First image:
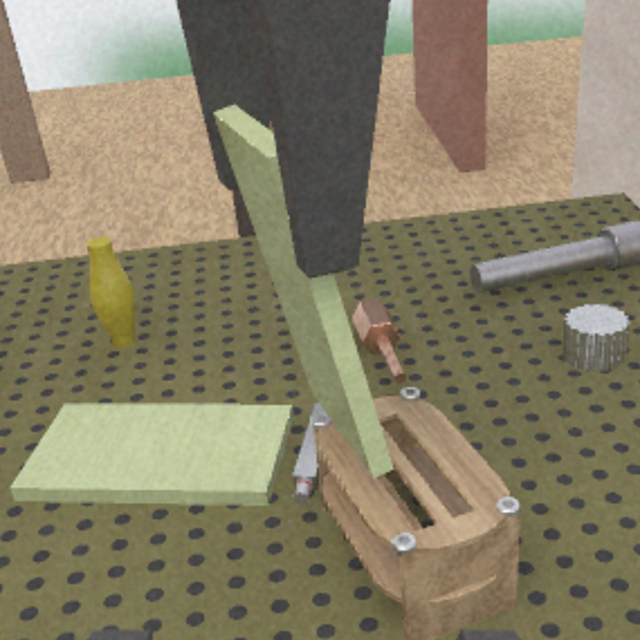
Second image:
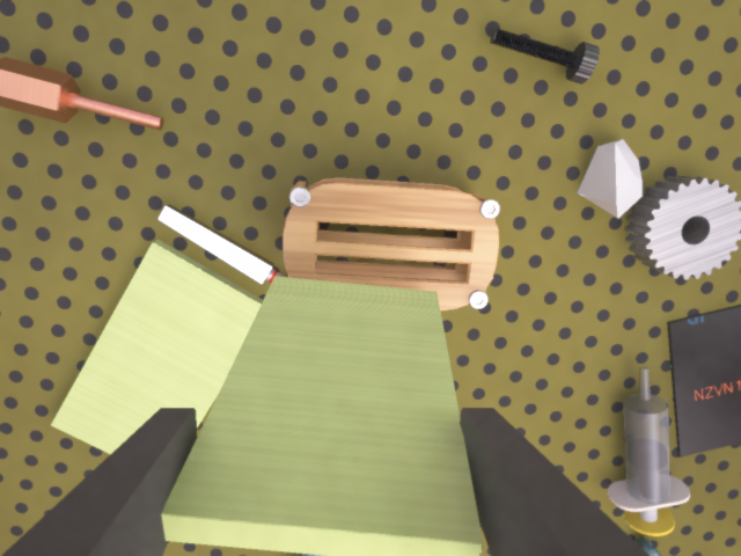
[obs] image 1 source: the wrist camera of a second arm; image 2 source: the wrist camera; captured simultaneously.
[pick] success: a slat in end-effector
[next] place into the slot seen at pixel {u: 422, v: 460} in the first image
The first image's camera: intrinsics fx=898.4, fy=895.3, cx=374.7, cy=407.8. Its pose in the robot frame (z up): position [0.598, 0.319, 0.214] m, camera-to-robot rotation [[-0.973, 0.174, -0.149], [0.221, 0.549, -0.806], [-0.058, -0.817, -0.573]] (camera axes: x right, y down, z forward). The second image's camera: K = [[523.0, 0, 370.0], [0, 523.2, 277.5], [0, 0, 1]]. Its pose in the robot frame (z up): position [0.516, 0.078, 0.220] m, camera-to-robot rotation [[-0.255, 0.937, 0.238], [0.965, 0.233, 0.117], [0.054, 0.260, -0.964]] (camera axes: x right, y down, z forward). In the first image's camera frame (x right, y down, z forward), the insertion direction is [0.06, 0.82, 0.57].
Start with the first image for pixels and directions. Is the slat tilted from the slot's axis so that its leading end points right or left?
right

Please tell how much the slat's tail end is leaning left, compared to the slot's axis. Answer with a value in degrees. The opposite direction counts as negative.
10.9

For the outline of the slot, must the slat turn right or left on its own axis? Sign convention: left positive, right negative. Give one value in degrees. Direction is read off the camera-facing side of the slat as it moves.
-1.0

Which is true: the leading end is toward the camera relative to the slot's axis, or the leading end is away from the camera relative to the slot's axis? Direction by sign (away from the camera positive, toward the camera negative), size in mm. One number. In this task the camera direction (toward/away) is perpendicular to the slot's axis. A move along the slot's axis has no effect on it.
5

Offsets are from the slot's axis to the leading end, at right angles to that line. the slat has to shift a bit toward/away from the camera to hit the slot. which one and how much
toward, 5 mm

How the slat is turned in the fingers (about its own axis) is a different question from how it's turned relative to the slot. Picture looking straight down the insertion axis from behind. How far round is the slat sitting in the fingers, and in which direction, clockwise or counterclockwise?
2.0° clockwise

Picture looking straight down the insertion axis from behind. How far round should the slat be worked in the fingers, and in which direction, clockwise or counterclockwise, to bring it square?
2.0° counterclockwise

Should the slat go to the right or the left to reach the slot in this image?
The right

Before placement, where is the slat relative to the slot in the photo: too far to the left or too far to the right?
It's too far to the left.

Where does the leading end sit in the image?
(350, 429)

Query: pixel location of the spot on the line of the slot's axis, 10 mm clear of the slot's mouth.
(421, 434)

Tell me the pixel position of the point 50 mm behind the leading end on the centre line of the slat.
(303, 290)

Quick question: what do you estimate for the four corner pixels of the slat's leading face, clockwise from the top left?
(312, 394), (330, 386), (394, 469), (373, 478)

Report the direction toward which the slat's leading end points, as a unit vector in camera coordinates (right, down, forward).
[0.25, 0.79, 0.56]

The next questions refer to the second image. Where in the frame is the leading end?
(355, 292)

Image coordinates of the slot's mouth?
(395, 236)

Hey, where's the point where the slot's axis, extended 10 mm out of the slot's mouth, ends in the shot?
(398, 242)

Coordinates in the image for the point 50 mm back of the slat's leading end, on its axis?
(343, 379)

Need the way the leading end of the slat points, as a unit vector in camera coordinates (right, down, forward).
[0.03, -0.42, 0.91]

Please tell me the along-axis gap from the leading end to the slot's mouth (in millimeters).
10 mm

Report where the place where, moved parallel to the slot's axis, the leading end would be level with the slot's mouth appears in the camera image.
(354, 284)

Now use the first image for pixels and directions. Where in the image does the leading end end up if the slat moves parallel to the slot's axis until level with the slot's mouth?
(352, 453)

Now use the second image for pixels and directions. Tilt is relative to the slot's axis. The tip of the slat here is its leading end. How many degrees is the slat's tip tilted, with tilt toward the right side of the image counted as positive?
5.0°

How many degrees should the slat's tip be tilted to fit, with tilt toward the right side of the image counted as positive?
-5.0°
